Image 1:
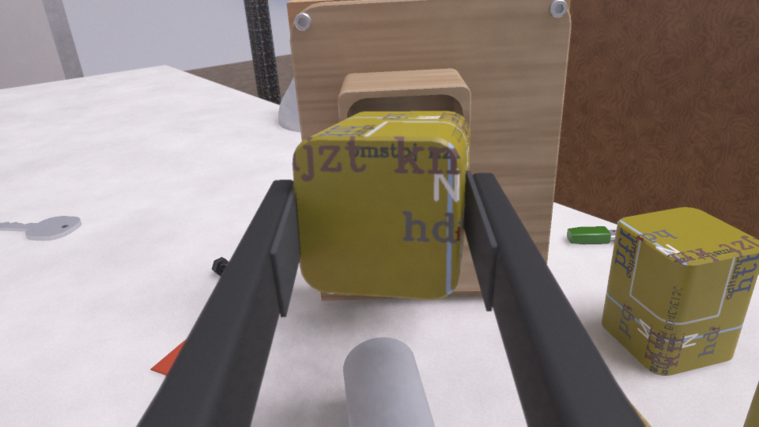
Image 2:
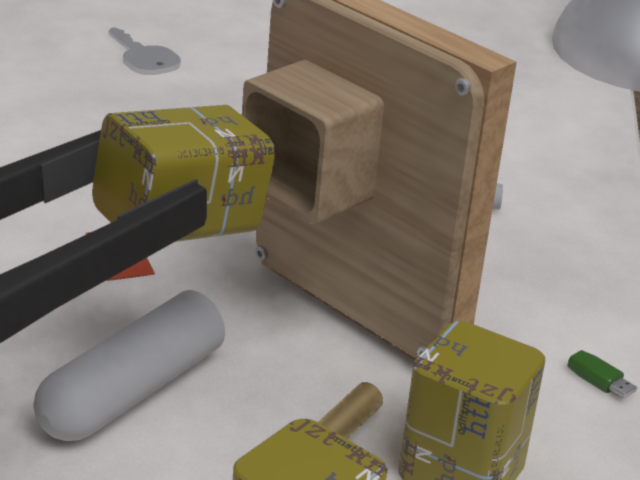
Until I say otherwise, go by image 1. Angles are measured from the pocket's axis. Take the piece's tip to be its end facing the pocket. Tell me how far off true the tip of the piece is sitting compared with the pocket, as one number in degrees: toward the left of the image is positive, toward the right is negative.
-9.9°

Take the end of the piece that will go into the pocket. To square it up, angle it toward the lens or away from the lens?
Toward the lens
